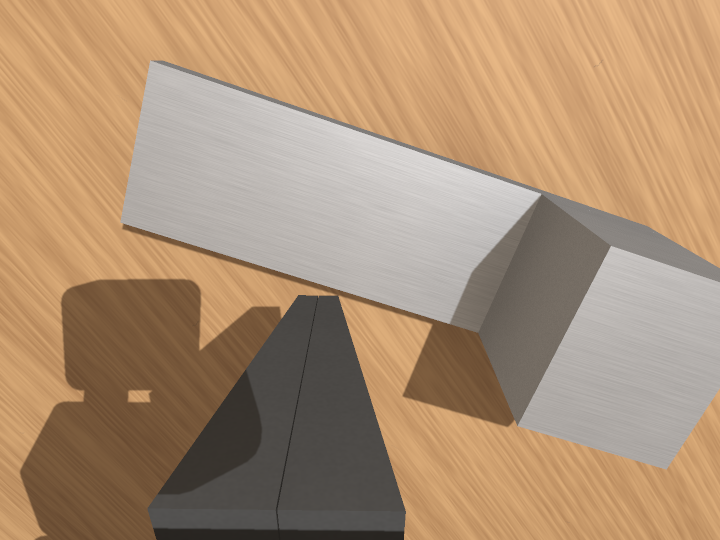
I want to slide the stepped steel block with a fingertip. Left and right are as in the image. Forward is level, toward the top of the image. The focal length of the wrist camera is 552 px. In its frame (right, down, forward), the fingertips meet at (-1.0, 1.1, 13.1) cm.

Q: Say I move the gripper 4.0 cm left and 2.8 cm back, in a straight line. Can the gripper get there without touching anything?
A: Yes

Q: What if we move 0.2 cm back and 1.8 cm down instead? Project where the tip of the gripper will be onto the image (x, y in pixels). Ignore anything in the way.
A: (324, 293)

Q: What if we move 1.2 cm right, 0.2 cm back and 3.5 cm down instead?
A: (367, 271)

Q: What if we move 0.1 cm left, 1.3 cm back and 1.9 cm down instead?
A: (323, 328)

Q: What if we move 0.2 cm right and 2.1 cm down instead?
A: (331, 284)

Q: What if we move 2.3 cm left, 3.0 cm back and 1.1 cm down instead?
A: (240, 397)

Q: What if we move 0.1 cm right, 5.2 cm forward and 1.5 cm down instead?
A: (324, 81)

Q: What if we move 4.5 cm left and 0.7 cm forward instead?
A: (126, 290)
